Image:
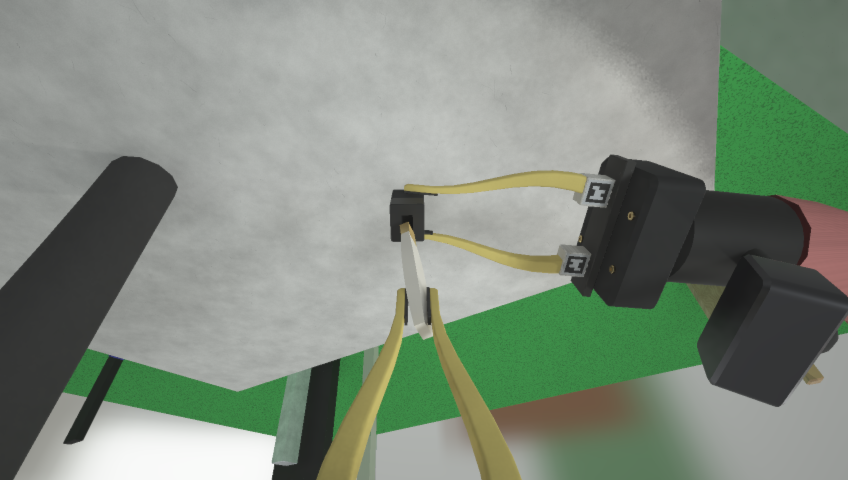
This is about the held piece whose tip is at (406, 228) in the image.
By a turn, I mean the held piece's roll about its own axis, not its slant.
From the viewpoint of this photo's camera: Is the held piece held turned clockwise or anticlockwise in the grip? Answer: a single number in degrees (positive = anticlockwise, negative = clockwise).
22

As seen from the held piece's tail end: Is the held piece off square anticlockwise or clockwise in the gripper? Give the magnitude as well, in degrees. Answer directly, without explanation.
anticlockwise, 22°

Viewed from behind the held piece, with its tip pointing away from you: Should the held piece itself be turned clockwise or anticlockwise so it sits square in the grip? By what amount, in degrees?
clockwise, 22°

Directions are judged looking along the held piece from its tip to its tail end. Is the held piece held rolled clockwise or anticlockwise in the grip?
clockwise
